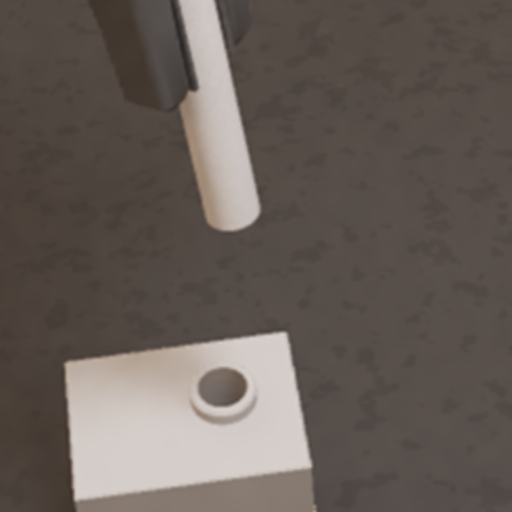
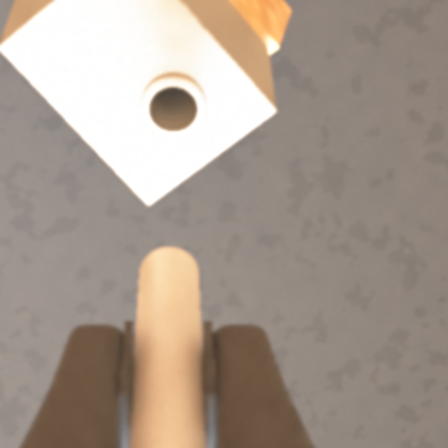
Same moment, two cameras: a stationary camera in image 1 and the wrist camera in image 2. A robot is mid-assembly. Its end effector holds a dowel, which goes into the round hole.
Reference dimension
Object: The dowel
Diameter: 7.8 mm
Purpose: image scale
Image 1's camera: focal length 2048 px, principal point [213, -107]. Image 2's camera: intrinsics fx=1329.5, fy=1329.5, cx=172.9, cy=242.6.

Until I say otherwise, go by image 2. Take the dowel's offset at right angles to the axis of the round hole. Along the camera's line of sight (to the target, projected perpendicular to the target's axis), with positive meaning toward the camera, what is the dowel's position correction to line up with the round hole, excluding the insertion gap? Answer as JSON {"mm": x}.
{"mm": 5.2}
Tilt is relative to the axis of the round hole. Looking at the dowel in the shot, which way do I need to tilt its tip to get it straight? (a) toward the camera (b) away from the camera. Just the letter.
a
